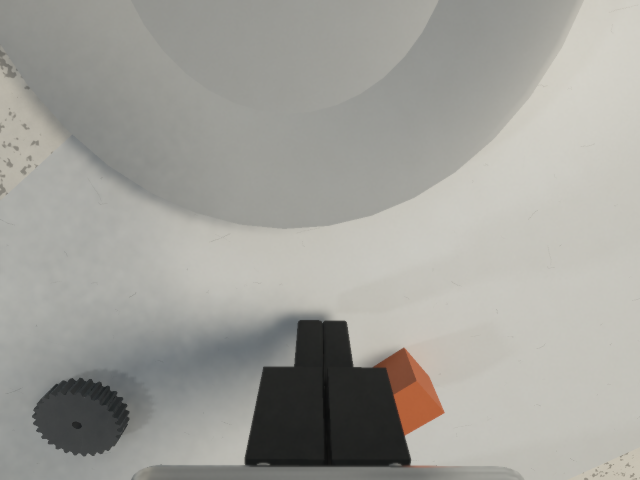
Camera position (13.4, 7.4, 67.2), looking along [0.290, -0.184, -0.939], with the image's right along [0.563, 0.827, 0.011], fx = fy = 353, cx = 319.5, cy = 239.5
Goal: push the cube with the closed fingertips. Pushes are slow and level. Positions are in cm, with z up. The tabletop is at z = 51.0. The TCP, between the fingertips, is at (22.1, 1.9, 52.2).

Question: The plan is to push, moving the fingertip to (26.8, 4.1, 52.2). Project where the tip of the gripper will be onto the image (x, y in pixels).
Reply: (407, 372)

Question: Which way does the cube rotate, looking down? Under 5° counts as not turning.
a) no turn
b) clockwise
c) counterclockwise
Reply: b
